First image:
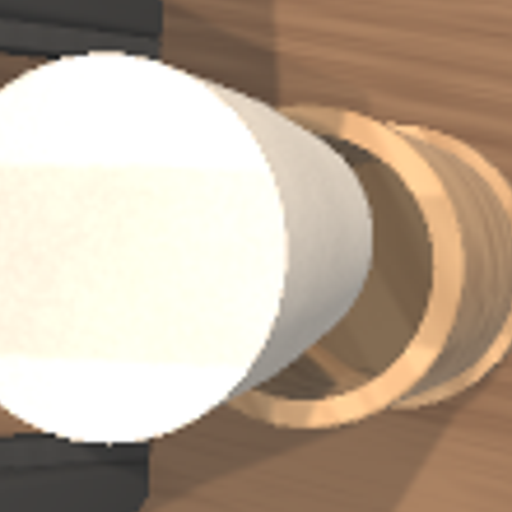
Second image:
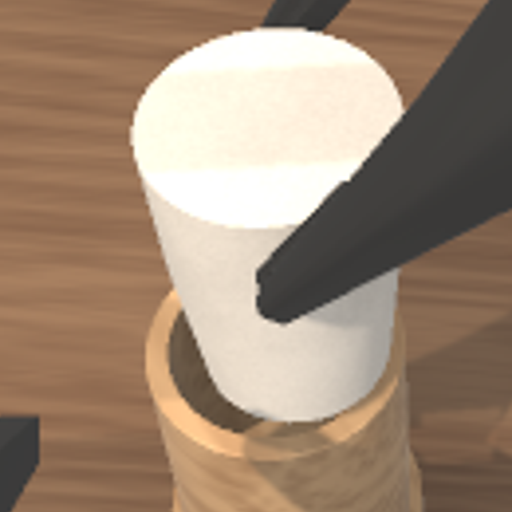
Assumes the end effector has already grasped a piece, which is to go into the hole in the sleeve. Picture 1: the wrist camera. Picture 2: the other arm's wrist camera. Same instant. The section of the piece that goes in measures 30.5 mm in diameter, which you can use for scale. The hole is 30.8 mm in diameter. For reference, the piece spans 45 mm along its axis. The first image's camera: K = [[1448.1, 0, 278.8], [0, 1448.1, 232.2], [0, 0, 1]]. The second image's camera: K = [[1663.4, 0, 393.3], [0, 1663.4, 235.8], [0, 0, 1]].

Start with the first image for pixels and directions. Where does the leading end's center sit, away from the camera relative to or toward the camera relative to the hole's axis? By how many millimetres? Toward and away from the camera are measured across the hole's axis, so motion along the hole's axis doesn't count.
Away, 3.6 mm

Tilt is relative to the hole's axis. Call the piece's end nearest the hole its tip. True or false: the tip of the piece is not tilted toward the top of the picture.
False

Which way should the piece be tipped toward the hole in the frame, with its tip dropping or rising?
dropping

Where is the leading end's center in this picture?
(260, 237)

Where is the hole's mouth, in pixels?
(301, 266)

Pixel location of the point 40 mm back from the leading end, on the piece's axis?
(123, 247)

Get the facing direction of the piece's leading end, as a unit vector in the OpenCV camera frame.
[0.28, -0.02, 0.96]

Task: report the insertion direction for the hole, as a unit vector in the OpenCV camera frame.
[0.29, 0.02, 0.96]

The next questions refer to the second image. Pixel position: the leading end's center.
(298, 344)

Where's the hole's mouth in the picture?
(275, 344)

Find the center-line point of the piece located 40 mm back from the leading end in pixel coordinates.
(271, 151)

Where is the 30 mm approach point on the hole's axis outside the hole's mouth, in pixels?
(256, 215)

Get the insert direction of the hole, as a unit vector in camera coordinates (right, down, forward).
[0.02, 0.60, 0.80]

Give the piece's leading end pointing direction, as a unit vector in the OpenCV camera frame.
[0.04, 0.63, 0.77]

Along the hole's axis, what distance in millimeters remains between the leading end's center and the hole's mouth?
4.5 mm

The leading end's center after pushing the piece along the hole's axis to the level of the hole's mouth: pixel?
(300, 361)

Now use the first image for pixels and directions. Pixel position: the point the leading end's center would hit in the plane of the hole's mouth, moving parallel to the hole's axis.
(272, 238)
